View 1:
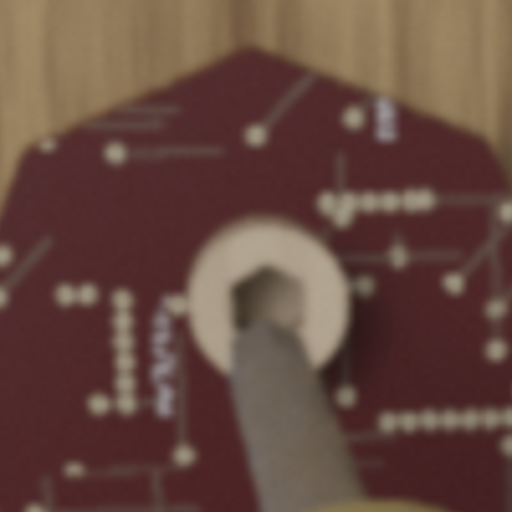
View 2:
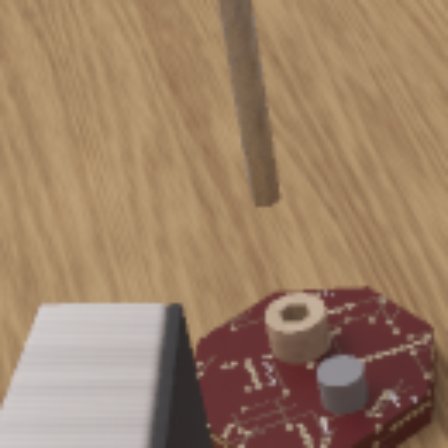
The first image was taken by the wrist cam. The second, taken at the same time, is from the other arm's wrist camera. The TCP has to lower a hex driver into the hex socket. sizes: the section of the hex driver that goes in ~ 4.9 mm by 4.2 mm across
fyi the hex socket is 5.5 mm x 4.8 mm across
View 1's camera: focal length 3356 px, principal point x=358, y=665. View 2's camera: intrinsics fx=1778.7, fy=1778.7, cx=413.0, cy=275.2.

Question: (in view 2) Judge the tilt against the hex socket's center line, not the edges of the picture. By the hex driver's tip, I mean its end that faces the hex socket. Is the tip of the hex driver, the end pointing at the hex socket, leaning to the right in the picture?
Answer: No
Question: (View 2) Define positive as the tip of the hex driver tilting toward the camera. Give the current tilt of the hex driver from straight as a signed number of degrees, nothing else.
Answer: -2
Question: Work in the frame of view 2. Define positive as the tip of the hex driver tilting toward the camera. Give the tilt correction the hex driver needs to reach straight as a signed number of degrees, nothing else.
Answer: 2
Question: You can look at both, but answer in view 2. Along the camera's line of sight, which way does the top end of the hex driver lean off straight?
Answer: Toward the camera
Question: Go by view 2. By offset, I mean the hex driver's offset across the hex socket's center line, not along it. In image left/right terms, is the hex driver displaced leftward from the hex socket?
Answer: Yes
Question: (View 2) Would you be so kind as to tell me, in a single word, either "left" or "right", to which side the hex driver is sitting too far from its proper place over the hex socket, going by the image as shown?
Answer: left
